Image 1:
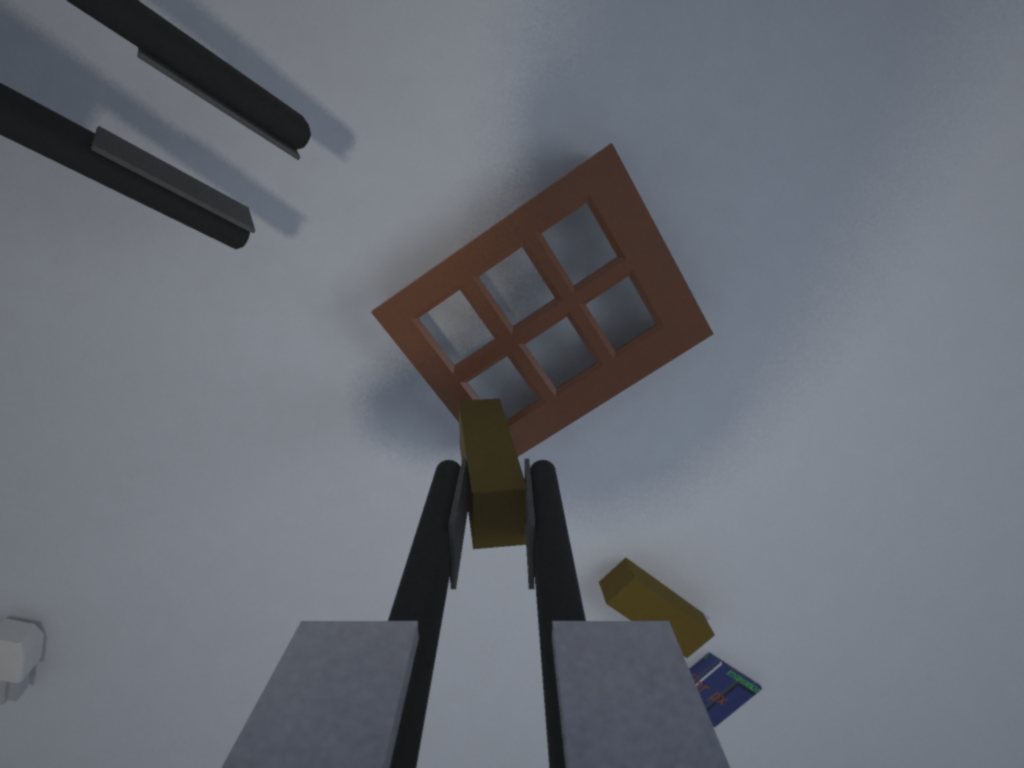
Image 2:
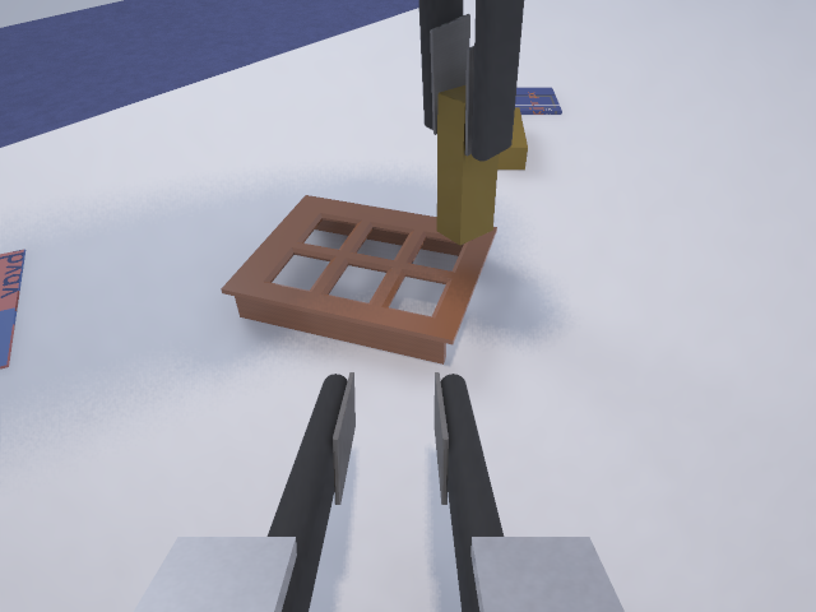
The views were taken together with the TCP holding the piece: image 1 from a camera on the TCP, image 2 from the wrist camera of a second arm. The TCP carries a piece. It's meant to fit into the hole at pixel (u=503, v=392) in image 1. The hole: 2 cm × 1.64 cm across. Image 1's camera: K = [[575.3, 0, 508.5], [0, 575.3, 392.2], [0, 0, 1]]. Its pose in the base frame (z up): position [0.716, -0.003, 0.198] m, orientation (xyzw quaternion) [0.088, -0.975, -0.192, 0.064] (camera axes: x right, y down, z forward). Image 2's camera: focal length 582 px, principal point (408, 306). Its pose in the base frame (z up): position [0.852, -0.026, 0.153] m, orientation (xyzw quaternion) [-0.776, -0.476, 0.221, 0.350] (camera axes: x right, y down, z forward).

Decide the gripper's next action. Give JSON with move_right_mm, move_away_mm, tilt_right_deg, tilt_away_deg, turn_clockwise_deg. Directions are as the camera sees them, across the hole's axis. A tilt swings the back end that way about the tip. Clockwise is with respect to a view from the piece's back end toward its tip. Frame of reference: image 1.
{"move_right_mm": 9.4, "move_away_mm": -4.1, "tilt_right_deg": -3, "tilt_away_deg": -2, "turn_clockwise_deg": -34}
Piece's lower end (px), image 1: (479, 422)
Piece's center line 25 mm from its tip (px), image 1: (487, 462)
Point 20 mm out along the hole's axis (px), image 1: (508, 417)
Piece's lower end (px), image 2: (464, 231)
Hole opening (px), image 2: (438, 250)
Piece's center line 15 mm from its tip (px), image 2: (466, 195)
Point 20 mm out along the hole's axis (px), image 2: (439, 207)
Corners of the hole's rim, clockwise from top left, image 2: (426, 233), (464, 240), (451, 269), (411, 261)
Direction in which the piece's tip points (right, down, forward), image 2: [0.02, 0.79, 0.62]
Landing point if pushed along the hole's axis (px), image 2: (463, 256)
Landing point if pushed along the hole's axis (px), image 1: (478, 407)

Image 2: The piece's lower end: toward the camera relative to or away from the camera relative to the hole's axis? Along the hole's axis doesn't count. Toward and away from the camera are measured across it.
Toward

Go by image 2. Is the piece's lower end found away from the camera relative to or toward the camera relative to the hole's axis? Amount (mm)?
2.9 mm toward
